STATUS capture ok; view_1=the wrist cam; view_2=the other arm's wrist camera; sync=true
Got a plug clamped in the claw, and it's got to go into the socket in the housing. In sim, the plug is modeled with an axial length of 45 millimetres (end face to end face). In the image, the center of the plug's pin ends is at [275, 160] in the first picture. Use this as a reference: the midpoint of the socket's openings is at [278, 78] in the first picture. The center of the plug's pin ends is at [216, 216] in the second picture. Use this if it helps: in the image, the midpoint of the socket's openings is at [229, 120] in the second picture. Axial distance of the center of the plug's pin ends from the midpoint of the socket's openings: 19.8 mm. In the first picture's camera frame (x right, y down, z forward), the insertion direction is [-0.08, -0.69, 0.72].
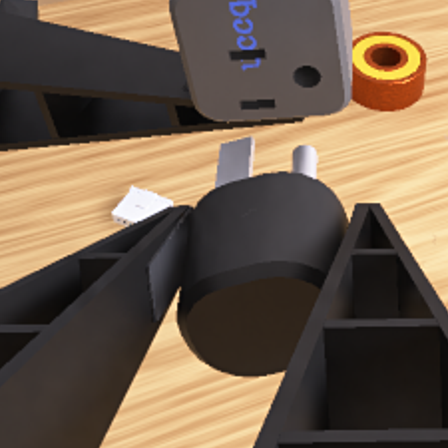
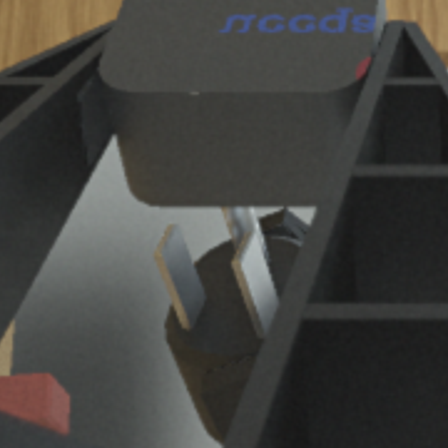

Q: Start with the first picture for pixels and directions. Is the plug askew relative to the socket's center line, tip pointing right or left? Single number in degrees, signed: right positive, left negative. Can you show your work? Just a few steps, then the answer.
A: Tip at [275, 160]
30 mm back along its center line: [268, 265]
If it were straight, that would be at [264, 276]
The difference has a component of 3.2 px right
At about 5.92 px/mm, that's 3.2 / 5.92 = 0.5 mm
Its rear end leans asin(0.5 / 30) = 1° that way, so its tip points left
Answer: -1
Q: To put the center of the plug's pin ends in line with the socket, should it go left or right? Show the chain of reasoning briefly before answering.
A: Tip at [275, 160], socket at [278, 78]
Gap along the axis ≈ 19.8 mm
Pushed straight in, it lands at [281, 96]
Its miss has a component of 4.9 px right
Scale that way ≈ 4.99 px/mm
Offset = 4.9 / 4.99 = 1.0 mm
Answer: left
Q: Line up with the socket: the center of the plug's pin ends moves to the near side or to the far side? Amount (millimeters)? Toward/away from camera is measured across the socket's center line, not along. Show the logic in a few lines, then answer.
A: The first picture: tip at [275, 160], socket at [278, 78]
The second picture: tip at [216, 216], socket at [229, 120]
Let g be the gap along the axis, d the offset away from the first picture's camera, and s the offset to the right in the first picture
s ≈ 1.0 mm
In the first picture it looks 15.7 mm out along the axis: 0.62 g + 0.79 d = 15.7
In the second picture it looks 13.9 mm out along the axis: 0.75 g - 0.04 d - 0.66 s = 13.9
Solving: g = 19.7 mm, d = 4.5 mm
Answer: near side, 4.5 mm
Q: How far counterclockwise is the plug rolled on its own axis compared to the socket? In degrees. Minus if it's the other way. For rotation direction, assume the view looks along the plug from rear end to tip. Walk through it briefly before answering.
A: Across its tip, its midline runs from [234, 171] to [316, 150]
Matched to the socket, that would run from [232, 164] to [318, 157]
So it's rolled about 12° counterclockwise
Answer: 12
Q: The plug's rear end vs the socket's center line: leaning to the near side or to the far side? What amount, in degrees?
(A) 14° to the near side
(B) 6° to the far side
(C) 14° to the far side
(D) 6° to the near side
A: D
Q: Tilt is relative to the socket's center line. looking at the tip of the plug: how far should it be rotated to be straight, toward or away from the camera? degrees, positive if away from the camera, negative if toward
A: -6°
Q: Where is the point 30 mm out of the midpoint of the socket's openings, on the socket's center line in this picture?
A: [268, 179]
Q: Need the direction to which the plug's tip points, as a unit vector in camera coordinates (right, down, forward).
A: [-0.11, -0.61, 0.78]
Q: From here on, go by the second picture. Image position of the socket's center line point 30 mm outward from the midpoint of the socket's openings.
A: [254, 261]
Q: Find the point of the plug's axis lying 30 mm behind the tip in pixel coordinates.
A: [258, 334]
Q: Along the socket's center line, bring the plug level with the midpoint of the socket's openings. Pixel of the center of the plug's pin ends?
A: [197, 121]
